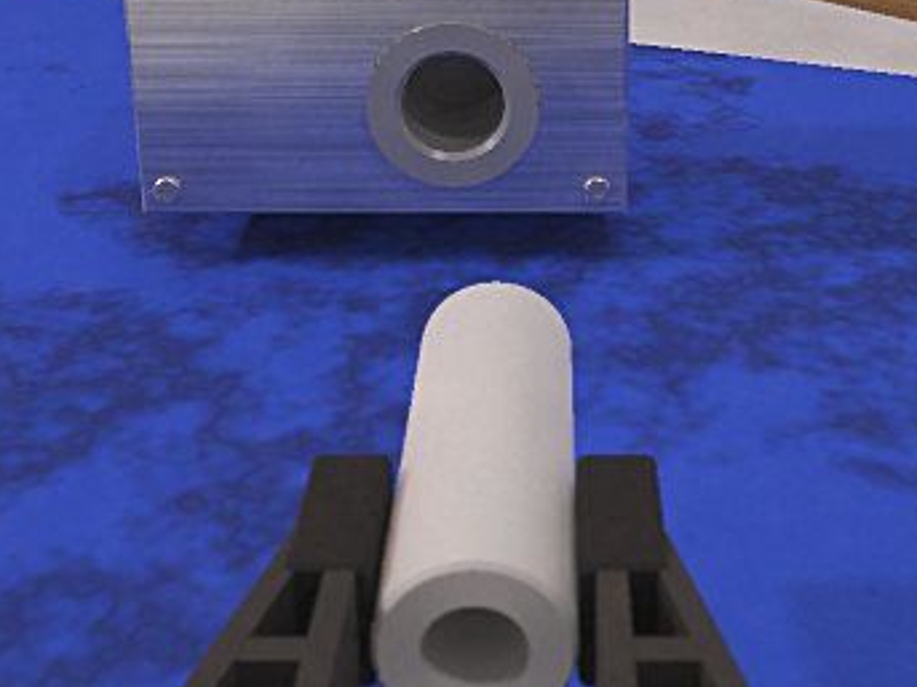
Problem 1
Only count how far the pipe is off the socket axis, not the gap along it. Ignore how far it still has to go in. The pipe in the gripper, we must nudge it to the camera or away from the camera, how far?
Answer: Away from the camera, 3 mm.
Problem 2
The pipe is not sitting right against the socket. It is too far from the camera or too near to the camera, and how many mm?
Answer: Too near to the camera, by 3 mm.
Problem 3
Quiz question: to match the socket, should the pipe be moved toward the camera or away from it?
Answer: Away from it
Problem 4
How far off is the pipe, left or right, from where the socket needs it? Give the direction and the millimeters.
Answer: 11 mm right
